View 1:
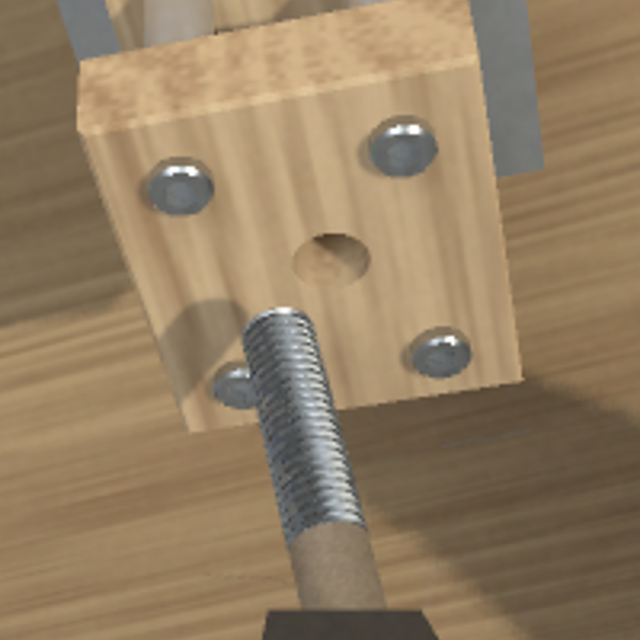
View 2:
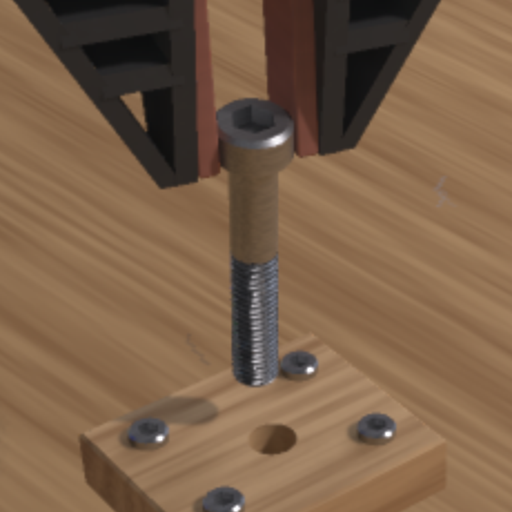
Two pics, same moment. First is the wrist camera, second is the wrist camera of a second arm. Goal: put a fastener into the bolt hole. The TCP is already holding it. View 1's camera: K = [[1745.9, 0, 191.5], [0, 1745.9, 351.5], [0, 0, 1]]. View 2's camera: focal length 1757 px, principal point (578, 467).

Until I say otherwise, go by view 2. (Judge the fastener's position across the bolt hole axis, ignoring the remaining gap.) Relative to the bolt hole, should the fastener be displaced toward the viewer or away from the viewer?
Toward the viewer

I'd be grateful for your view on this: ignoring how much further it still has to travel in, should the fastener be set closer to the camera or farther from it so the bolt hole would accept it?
closer

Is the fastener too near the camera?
No

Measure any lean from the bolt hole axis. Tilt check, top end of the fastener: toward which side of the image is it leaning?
Right

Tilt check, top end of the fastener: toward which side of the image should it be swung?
Left

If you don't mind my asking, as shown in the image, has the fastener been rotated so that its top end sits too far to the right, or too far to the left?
Its top end sits 3° too far to the right.

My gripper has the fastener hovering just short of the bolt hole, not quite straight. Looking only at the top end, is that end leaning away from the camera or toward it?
Toward the camera.

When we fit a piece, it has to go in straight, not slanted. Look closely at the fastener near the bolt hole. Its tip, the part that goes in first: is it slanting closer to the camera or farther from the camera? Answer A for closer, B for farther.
B

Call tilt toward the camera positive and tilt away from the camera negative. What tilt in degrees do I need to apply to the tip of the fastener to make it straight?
+7°

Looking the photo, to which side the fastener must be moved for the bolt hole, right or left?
Right

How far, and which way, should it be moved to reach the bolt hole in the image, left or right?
1.4 mm right

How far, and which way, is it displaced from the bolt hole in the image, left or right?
1.4 mm left
